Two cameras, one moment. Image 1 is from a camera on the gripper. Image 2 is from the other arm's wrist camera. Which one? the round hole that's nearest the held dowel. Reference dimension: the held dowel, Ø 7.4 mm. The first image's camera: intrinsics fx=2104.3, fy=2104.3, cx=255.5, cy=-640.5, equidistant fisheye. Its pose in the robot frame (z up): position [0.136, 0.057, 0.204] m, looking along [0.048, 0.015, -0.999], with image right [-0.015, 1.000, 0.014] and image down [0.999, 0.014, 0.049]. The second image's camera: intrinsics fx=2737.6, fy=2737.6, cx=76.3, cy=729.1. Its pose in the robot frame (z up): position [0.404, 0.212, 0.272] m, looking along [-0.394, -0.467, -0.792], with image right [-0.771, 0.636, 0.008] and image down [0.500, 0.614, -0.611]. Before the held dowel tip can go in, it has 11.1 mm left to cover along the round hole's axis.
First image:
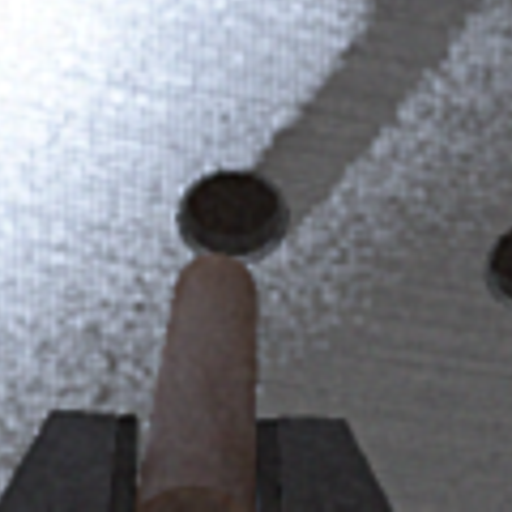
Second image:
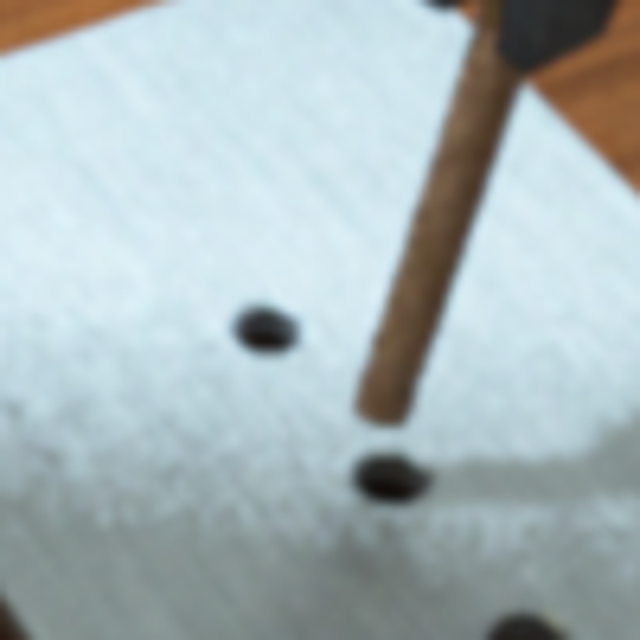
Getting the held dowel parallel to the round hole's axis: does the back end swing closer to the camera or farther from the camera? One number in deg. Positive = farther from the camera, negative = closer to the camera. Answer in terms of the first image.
+15

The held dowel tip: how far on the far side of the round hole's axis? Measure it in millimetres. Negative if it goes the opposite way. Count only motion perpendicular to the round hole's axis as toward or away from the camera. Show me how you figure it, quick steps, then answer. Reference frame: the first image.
The first image: tip at x=215, y=291, round hole at x=232, y=218
The second image: tip at x=379, y=413, round hole at x=391, y=475
Let g be the gap along the axis, d the offset away from the first image's camera, and s the offset to the right in the first image
s ≈ -1.6 mm
In the first image it looks 6.7 mm out along the axis: 0.44 g + 0.9 d + 0.01 s = 6.7
In the second image it looks 7.2 mm out along the axis: 0.69 g - 0.56 d - 0.47 s = 7.2
Solving: g = 11.0 mm, d = 2.1 mm
=> +2.1

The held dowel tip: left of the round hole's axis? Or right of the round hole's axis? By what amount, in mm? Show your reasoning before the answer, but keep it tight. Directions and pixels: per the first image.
Tip at x=215, y=291, round hole at x=232, y=218
Gap along the axis ≈ 11.1 mm
Pushed straight in, it lands at x=215, y=237
Its miss has a component of 16.8 px left
Scale that way ≈ 10.76 px/mm
Offset = 16.8 / 10.76 = 1.6 mm
=> 1.6 mm left
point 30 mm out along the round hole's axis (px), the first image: x=234, y=377
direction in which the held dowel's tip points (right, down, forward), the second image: [-0.20, 0.73, 0.65]
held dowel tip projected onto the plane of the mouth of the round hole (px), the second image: x=370, y=476
